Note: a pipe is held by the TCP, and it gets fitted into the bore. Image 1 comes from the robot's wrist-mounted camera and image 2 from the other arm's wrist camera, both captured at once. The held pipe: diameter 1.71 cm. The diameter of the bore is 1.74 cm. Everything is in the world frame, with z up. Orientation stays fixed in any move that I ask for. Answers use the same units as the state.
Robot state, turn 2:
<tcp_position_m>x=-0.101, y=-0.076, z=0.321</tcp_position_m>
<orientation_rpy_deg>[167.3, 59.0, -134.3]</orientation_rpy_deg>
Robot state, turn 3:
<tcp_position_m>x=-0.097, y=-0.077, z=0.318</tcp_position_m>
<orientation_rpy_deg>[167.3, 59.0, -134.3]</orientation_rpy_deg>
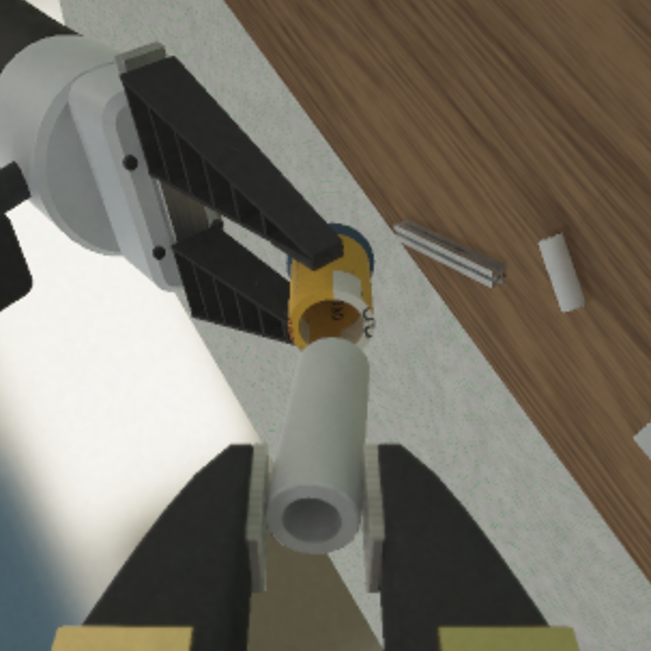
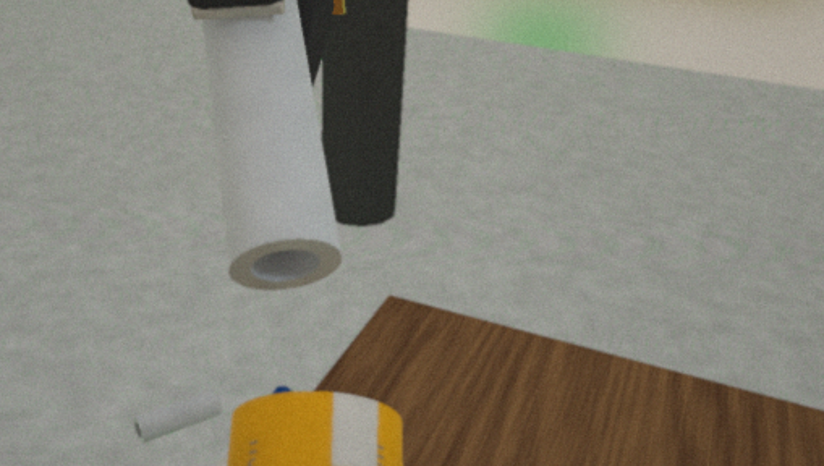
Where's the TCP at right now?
x=-0.097, y=-0.077, z=0.318

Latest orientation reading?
[167.3, 59.0, -134.3]

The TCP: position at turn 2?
x=-0.101, y=-0.076, z=0.321
